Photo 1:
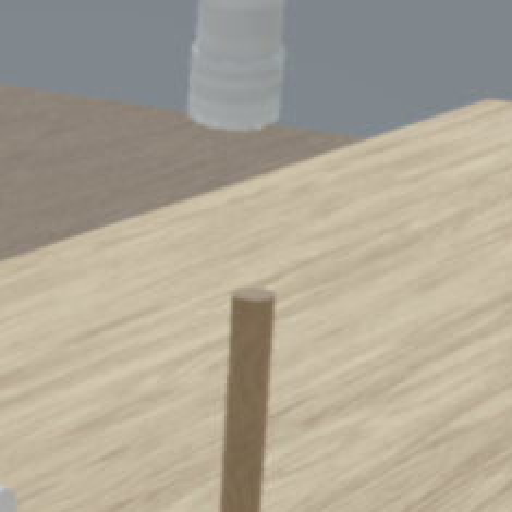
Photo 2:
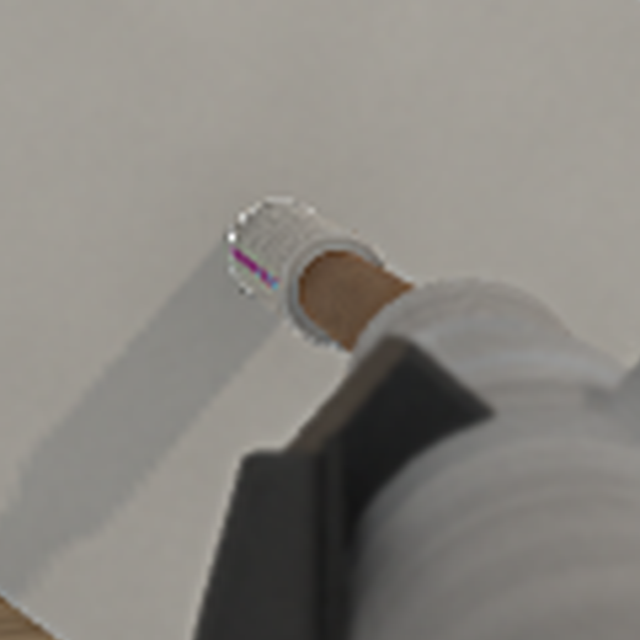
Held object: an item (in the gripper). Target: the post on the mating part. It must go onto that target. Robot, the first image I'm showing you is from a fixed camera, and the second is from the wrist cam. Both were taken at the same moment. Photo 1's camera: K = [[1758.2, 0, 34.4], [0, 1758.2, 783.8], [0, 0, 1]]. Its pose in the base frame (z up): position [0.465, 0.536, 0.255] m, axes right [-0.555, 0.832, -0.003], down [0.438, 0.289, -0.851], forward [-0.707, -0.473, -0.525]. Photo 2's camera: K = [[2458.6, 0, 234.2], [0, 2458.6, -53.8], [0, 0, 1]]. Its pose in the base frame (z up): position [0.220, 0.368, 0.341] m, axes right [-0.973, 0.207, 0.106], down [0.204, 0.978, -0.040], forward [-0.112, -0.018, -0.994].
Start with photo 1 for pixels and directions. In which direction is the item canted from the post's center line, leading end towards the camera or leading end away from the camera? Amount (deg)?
Away, 9°
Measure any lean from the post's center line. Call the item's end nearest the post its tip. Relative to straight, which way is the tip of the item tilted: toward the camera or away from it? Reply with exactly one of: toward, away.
away
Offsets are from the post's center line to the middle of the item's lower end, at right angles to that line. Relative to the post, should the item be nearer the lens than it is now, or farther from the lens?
Farther
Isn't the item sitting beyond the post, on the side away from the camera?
No
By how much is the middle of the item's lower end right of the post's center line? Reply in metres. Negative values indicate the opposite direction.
-0.0052
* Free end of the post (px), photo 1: (253, 294)
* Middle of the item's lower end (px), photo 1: (233, 114)
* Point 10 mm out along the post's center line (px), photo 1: (257, 235)
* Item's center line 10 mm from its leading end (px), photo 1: (237, 52)
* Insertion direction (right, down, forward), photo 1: [0.00, 0.85, 0.52]
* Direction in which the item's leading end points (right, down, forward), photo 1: [0.00, 0.76, 0.65]
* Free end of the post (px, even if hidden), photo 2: (457, 370)
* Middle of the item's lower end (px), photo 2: (466, 399)
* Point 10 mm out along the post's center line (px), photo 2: (486, 389)
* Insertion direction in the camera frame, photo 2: [-0.11, 0.04, 0.99]
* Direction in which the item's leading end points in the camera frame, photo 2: [0.00, -0.07, 1.00]
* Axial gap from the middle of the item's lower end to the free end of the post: 0.0301 m
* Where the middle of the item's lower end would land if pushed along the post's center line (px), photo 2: (381, 339)
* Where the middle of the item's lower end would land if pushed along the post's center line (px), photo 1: (223, 297)
